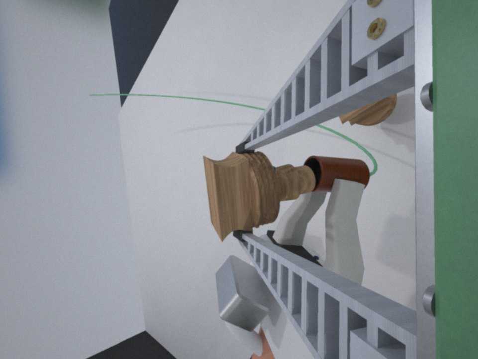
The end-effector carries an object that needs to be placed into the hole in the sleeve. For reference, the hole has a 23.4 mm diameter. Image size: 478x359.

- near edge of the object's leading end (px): (315, 179)
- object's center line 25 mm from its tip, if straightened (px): (275, 177)
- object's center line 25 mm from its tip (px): (276, 184)
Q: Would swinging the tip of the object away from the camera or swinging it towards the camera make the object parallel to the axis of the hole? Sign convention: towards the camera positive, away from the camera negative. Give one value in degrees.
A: 2.0
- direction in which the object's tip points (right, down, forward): [0.94, -0.16, 0.31]
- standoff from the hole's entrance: 2 mm
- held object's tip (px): (306, 178)
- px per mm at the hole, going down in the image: 1.4
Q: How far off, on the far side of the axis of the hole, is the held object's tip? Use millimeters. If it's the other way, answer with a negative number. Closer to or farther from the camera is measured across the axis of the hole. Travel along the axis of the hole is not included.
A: 2
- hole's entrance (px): (311, 173)
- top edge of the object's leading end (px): (305, 165)
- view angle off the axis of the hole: 56.3°
